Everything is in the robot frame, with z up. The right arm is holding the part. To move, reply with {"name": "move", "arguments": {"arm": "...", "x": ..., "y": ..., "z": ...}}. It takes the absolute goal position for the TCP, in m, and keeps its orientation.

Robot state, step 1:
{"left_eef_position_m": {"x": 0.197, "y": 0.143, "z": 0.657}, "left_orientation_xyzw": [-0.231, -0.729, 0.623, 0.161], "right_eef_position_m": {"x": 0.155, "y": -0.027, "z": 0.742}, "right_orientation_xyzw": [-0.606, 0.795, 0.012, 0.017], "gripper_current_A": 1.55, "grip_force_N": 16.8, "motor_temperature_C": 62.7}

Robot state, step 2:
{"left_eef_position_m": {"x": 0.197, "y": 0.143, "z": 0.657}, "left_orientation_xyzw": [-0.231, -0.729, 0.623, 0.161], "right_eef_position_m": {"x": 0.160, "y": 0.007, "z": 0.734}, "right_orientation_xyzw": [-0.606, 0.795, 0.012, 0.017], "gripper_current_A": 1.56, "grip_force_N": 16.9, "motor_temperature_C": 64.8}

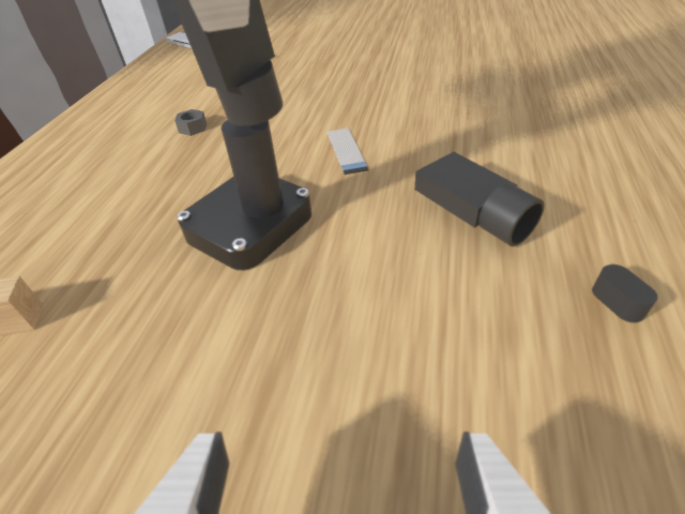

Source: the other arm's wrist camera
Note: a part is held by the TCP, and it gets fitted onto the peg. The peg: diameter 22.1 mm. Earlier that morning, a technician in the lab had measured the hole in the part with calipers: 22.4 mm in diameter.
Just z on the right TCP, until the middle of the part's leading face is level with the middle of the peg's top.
{"name": "move", "arguments": {"arm": "right", "x": 0.160, "y": 0.007, "z": 0.728}}
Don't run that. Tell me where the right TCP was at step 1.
{"x": 0.155, "y": -0.027, "z": 0.742}
